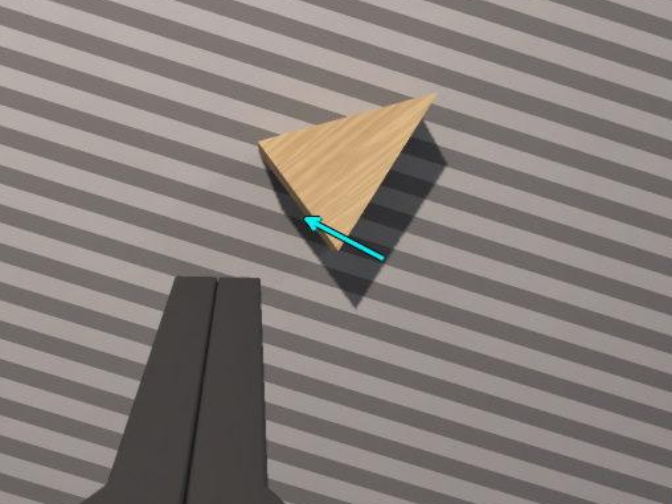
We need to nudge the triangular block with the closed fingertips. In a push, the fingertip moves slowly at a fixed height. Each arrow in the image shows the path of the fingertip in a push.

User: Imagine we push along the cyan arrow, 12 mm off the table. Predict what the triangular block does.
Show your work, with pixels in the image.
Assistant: The push goes from (381, 257) to (307, 219).
In the image, it goes mostly left.
The center of mass is at (339, 166).
The push's line passes below the center of mass.
Pushing left, below the center of mass, turns it clockwise.
Answer: It slides, and turns clockwise by about 35° (seen from above).
